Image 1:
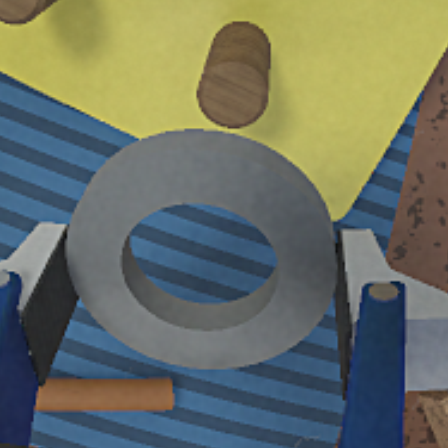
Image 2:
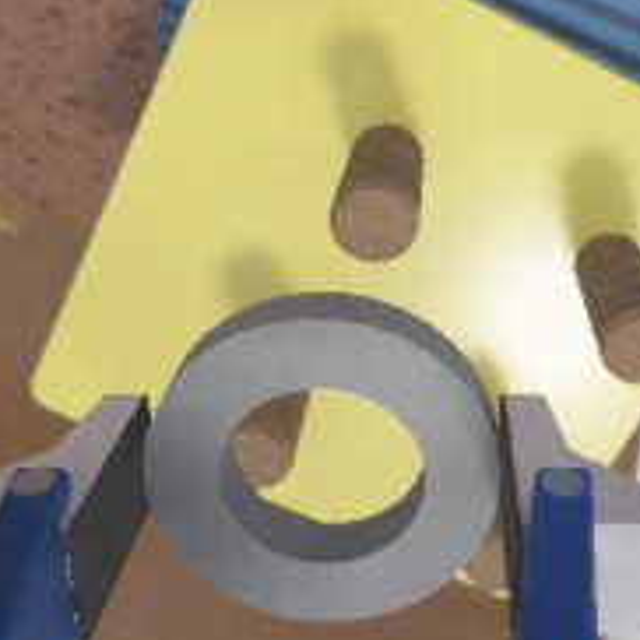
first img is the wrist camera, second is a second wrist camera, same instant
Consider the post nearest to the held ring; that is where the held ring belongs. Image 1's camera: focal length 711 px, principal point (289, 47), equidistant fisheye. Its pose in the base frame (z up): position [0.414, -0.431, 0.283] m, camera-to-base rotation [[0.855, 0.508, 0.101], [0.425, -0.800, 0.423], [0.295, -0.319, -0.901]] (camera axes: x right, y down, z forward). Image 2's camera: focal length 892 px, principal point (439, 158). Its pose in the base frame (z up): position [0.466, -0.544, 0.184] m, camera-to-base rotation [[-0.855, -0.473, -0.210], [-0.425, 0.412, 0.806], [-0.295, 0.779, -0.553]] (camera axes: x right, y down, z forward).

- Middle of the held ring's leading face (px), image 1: (204, 245)
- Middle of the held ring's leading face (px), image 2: (329, 442)
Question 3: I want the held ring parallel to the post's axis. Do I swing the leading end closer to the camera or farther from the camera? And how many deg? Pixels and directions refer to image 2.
Closer, 1°
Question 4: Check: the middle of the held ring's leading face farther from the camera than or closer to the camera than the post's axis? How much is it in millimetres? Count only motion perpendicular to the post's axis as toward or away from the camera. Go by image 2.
Farther, 1.2 mm
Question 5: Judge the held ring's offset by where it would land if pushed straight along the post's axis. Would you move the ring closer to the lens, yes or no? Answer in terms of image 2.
Yes
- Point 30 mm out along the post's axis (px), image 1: (224, 139)
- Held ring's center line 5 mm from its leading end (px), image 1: (201, 260)
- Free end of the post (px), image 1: (232, 98)
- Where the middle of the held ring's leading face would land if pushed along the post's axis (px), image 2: (373, 229)
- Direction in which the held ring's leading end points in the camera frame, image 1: [0.00, -0.30, 0.95]
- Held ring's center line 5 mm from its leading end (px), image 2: (325, 463)
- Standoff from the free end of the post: 82.0 mm
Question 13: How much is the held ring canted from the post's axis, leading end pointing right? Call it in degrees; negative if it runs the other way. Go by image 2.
0
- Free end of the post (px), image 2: (373, 224)
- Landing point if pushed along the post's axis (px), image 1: (231, 94)
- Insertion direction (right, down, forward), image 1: [-0.01, -0.29, 0.96]
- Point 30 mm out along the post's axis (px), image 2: (361, 280)
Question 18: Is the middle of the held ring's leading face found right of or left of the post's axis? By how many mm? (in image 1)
Left, 0.3 mm
